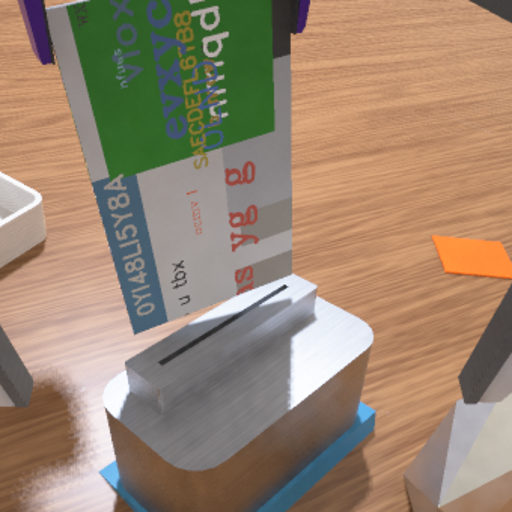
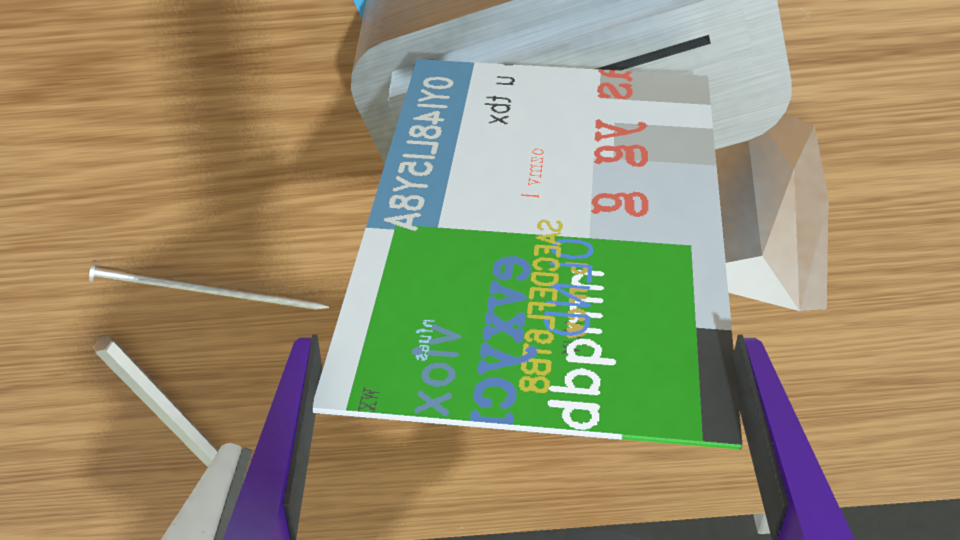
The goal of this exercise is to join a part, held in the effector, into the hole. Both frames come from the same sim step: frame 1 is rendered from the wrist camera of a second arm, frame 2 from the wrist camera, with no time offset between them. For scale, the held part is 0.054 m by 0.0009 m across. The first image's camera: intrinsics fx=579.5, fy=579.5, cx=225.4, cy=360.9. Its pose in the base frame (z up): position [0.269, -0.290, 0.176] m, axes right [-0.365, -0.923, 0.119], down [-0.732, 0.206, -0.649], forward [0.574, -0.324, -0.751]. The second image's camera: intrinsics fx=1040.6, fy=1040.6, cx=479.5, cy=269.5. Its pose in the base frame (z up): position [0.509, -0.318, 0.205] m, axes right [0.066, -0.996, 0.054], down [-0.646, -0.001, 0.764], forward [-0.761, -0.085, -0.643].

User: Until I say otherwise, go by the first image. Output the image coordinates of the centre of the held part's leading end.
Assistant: x=215, y=303
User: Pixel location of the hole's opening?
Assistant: x=228, y=321
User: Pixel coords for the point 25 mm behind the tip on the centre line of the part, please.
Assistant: x=206, y=234
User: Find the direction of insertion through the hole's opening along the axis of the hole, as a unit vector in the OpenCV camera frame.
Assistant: [0.01, 0.74, 0.67]
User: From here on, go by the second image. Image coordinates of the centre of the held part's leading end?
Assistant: x=560, y=68
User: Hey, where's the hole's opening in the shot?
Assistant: x=567, y=81
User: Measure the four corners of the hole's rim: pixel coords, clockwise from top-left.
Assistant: x=433, y=117, x=707, y=35, x=709, y=44, x=437, y=125
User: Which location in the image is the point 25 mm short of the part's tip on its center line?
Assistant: x=552, y=146
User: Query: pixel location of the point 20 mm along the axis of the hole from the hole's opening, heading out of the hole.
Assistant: x=574, y=138
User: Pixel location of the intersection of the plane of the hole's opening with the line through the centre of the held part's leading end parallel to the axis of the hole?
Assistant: x=559, y=57
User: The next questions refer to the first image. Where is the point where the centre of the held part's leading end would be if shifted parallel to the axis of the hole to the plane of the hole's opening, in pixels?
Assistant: x=215, y=314
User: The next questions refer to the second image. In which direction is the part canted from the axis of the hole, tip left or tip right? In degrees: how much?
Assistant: 6° right
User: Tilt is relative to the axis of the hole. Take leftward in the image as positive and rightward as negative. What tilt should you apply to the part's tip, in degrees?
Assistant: 6°
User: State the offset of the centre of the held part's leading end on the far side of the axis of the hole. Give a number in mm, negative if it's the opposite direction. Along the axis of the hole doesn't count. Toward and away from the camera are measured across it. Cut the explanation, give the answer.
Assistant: -5.3
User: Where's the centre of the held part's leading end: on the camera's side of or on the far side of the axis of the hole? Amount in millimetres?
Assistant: 5.3 mm to the camera's side
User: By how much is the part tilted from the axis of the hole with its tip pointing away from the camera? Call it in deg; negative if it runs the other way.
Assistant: -1
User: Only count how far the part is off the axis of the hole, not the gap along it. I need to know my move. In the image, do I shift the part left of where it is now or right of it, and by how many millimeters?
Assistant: Right of it, 1.1 mm
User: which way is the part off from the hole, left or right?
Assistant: left
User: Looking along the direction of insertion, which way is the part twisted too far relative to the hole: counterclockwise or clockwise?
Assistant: clockwise
